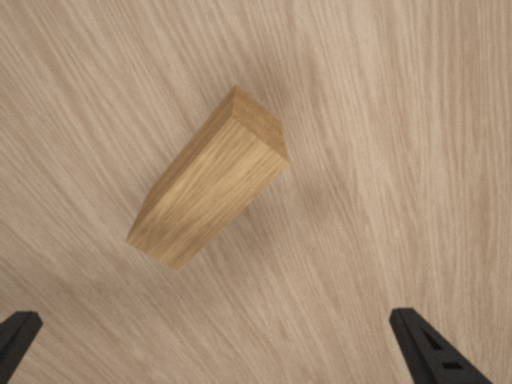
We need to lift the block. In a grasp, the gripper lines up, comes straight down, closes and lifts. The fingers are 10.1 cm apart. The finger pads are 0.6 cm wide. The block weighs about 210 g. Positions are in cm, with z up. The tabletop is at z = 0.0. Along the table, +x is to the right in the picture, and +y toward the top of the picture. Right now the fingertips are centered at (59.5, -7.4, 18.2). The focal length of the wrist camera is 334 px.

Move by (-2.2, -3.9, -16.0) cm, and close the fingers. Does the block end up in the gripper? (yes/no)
yes

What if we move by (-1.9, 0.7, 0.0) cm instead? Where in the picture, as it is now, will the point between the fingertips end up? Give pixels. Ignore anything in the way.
(146, 301)

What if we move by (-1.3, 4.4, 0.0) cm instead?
(143, 186)

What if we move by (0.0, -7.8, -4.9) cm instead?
(233, 332)

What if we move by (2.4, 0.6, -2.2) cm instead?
(293, 249)

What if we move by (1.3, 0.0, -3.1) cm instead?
(258, 243)

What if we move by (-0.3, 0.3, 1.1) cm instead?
(202, 343)
